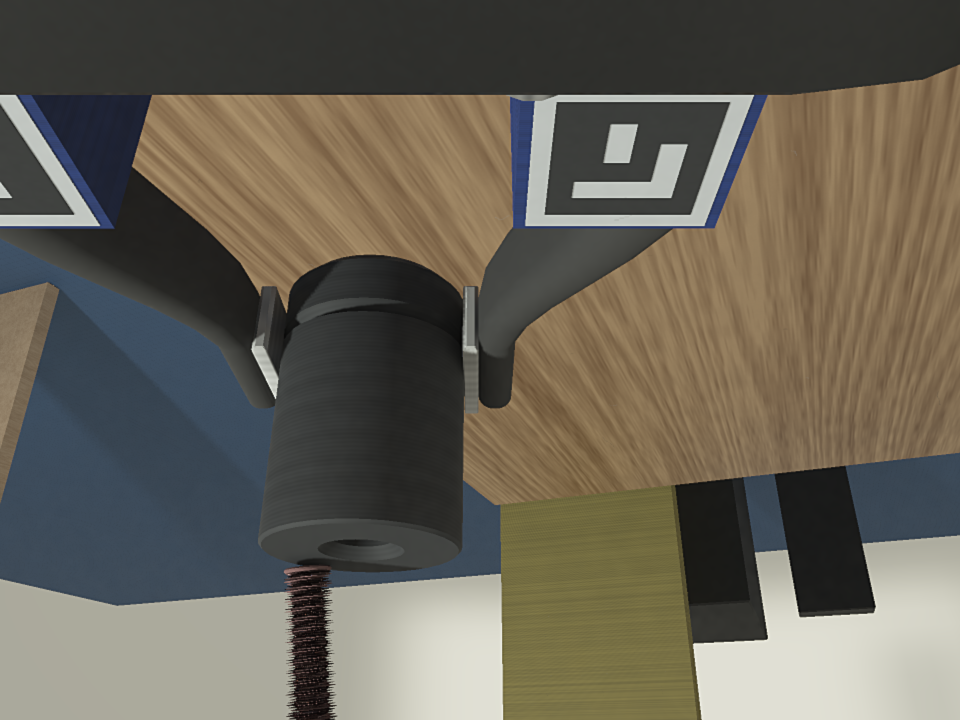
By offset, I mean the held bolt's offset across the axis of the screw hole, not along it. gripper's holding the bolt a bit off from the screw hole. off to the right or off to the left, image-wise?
to the left
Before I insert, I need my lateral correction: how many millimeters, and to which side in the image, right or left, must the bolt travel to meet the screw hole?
6.2 mm, right
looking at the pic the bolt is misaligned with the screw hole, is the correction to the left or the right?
to the right
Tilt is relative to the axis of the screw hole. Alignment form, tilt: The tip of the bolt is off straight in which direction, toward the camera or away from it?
The tip is off straight by 8° toward the camera.
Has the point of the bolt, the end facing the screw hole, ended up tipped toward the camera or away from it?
Toward the camera
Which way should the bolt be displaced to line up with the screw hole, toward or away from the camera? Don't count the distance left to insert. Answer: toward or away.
toward
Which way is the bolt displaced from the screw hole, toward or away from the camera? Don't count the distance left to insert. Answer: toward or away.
away
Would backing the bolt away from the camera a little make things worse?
Yes
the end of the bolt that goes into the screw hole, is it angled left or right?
left
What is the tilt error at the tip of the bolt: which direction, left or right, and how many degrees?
Left, 7°
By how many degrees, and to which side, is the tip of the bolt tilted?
7° to the left
